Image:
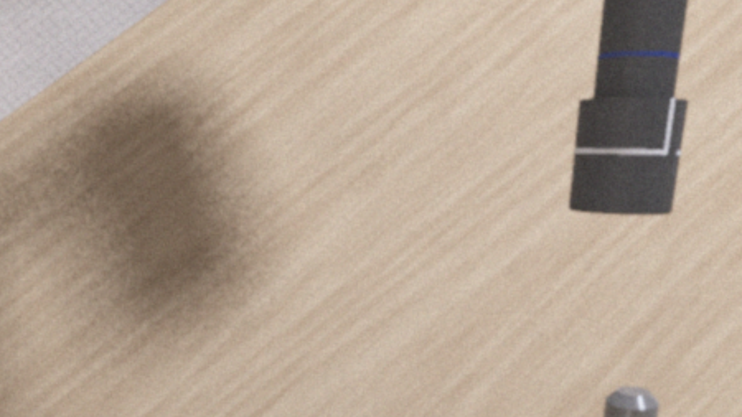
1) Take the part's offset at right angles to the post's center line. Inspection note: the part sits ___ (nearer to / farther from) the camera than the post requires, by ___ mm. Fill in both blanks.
Farther from, 4.0 mm
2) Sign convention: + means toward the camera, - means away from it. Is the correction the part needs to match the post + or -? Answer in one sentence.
The correction is +.
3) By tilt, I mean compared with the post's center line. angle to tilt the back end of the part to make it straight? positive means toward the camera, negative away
+2°
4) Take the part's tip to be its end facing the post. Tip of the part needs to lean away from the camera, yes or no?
Yes
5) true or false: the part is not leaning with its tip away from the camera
true
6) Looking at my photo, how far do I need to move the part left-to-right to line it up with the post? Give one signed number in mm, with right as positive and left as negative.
+5.4 mm
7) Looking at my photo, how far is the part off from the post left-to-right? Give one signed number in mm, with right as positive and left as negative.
-5.4 mm
